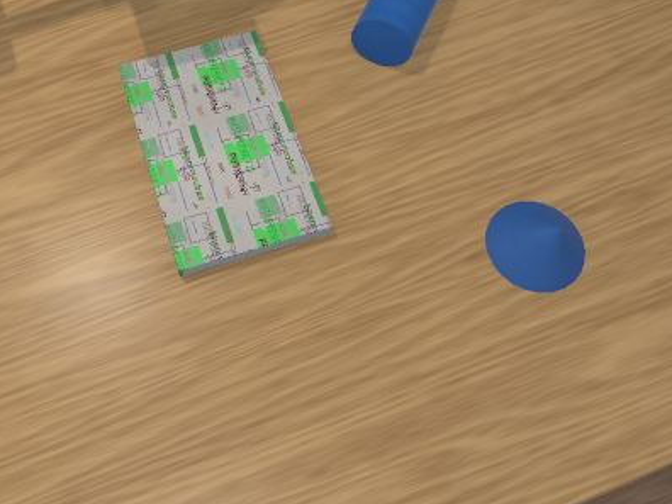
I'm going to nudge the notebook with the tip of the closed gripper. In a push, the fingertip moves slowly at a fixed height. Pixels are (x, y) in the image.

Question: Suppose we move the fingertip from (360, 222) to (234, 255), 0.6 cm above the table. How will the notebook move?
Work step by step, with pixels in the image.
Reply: In the image, it goes mostly left.
The center of mass is at (219, 146).
The push's line passes below the center of mass.
Pushing left, below the center of mass, turns it clockwise.
Answer: It slides, and turns clockwise by about 30° (seen from above).
